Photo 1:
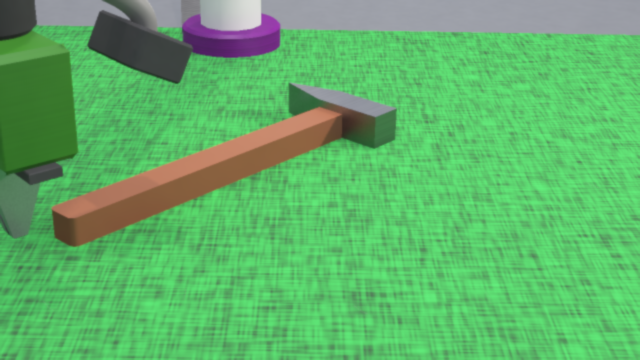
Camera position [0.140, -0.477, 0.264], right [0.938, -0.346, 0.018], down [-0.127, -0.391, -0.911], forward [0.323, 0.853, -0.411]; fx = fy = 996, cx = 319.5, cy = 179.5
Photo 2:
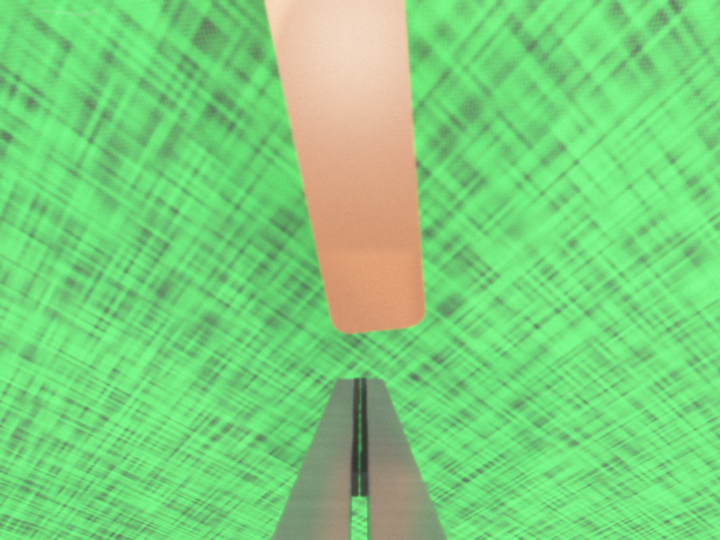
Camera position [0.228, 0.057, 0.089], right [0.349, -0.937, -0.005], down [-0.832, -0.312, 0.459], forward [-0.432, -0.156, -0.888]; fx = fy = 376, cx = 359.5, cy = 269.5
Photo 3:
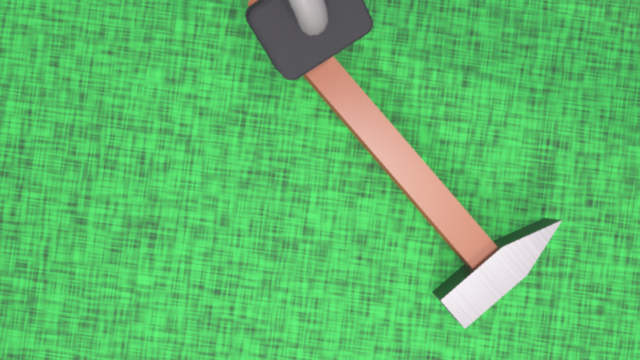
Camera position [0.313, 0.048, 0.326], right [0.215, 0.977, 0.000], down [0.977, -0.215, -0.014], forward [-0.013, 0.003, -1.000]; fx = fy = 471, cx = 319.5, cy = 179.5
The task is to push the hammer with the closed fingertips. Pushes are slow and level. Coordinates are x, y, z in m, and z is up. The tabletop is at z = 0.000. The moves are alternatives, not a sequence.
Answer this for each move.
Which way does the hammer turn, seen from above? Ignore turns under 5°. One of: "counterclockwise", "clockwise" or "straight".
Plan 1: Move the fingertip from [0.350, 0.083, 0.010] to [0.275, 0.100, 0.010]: clockwise
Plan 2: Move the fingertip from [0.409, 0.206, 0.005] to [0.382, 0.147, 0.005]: straight
